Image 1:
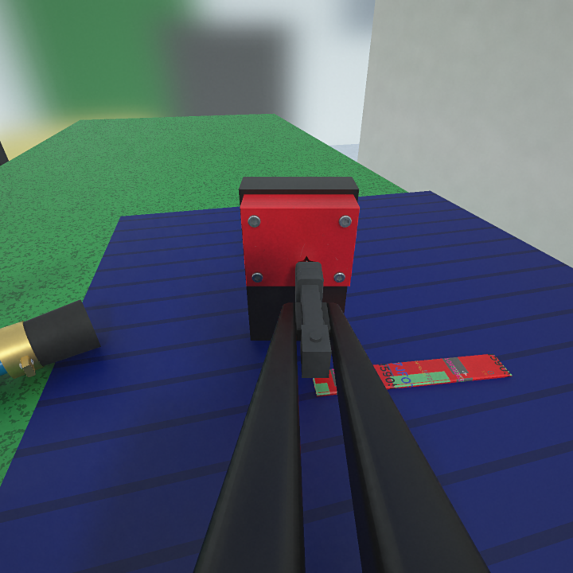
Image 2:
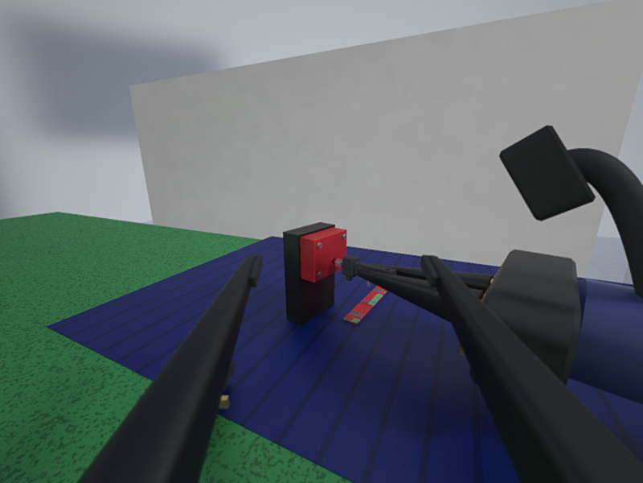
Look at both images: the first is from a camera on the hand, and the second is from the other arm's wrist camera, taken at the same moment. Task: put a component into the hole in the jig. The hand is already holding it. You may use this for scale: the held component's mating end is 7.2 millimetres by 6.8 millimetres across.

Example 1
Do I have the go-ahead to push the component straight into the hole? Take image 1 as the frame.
Yes. It's lined up and straight, so guide it straight in.
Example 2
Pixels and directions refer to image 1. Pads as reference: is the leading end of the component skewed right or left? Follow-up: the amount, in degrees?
0°
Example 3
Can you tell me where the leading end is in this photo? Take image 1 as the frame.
(306, 267)
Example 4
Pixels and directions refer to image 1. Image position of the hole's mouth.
(306, 264)
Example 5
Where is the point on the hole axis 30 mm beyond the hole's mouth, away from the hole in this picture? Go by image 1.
(310, 305)
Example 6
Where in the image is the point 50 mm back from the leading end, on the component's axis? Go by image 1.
(314, 349)
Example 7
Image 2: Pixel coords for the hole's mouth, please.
(333, 261)
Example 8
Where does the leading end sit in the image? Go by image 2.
(336, 261)
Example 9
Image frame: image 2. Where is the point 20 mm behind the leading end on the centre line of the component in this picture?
(354, 266)
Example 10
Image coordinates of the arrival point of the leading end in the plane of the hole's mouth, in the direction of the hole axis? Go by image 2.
(333, 261)
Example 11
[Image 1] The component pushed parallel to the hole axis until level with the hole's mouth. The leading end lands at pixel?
(306, 264)
